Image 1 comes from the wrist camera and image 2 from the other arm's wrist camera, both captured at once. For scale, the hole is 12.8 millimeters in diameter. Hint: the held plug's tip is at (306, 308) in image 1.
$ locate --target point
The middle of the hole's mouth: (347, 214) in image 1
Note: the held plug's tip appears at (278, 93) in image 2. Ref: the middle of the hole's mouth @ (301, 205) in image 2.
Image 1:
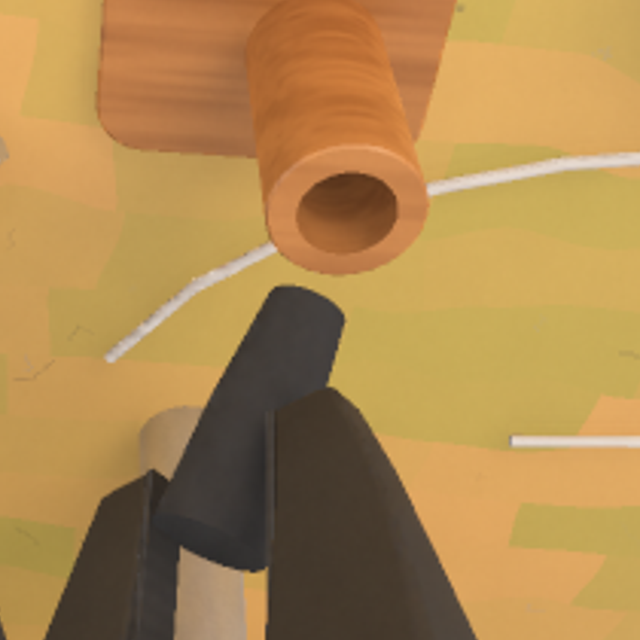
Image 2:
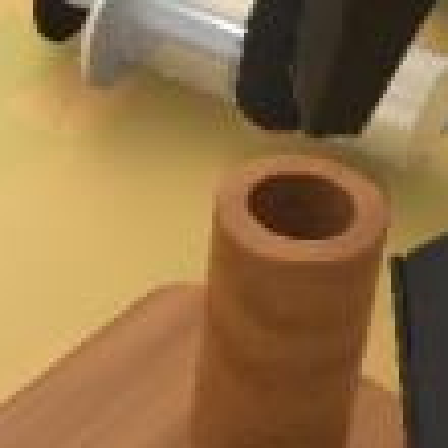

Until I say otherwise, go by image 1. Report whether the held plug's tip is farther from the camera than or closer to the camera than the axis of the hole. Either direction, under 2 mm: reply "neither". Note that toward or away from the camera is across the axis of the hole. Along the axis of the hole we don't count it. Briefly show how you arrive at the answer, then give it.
Image 1: tip at (306, 308), hole at (347, 214)
Image 2: tip at (278, 93), hole at (301, 205)
Let g be the gap along the axis, d the offset away from image 1's camera, and s the offset to the right in image 1
s ≈ -6.6 mm
In image 1 it looks 9.4 mm out along the axis: 0.61 g + 0.79 d + 0.03 s = 9.4
In image 2 it looks 11.5 mm out along the axis: 0.79 g - 0.13 d + 0.6 s = 11.5
Solving: g = 19.1 mm, d = -2.6 mm
=> closer
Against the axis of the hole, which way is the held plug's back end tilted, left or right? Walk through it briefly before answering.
Tip at (306, 308)
20 mm back along its center line: (241, 464)
If it were straight, that would be at (326, 439)
The difference has a component of 91.7 px left
At about 9.71 px/mm, that's 91.7 / 9.71 = 9.4 mm
Its back end leans asin(9.4 / 20) = 28° that way, so its tip points right
=> left
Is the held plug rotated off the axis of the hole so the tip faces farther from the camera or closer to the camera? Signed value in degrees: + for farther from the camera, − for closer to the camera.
-17
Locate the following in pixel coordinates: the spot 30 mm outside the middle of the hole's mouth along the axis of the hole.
(382, 383)
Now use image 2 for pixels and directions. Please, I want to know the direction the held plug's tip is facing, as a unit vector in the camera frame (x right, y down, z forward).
[-0.07, 0.34, 0.94]
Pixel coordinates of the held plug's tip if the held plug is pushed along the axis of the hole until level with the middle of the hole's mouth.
(260, 231)
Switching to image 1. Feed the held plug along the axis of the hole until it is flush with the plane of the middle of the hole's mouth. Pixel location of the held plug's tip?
(291, 206)
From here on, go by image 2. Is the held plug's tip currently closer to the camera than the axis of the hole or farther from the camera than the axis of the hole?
closer
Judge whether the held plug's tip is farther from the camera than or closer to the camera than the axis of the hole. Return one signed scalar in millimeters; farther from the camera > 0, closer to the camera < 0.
-5.8
